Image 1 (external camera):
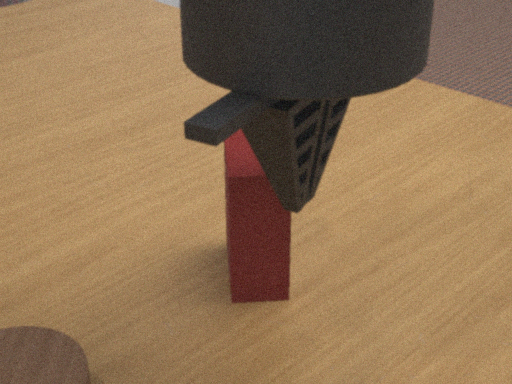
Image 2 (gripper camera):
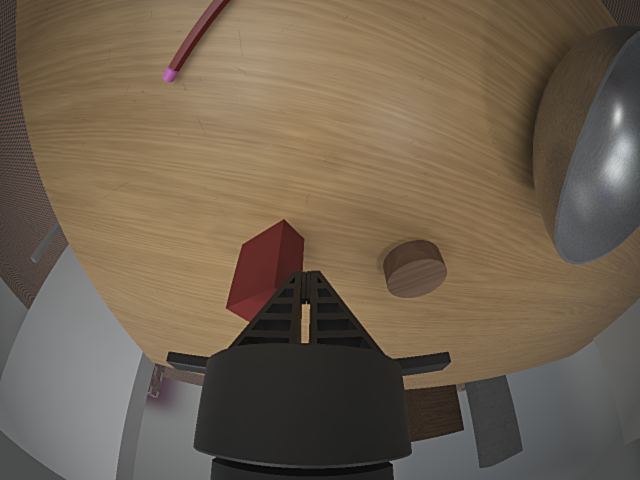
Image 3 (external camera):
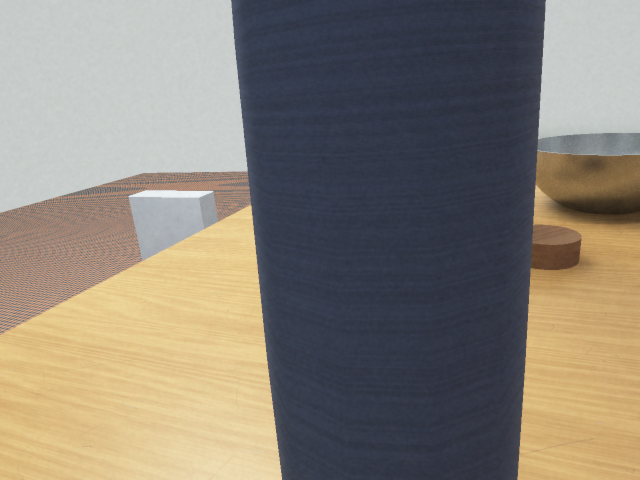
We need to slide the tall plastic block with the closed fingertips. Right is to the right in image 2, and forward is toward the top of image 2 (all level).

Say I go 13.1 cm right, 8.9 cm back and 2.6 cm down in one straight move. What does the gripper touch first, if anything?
Nothing
